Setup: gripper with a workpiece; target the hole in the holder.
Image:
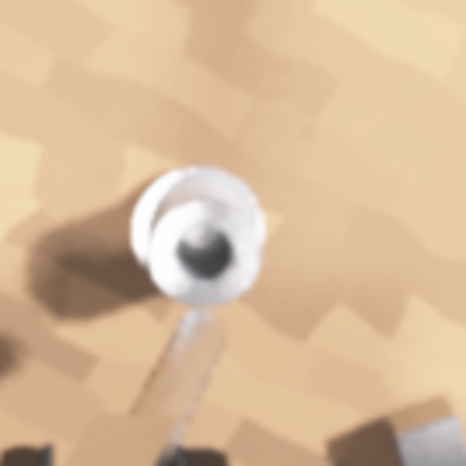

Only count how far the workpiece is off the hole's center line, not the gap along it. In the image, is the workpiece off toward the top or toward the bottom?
Bottom
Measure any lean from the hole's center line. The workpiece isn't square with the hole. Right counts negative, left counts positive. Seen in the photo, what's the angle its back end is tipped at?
16°
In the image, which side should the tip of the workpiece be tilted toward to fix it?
Left
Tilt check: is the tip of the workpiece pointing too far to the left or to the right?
right
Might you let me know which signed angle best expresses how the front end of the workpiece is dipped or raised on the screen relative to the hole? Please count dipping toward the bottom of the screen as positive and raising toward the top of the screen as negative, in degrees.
-11°
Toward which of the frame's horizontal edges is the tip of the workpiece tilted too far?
Toward the top edge
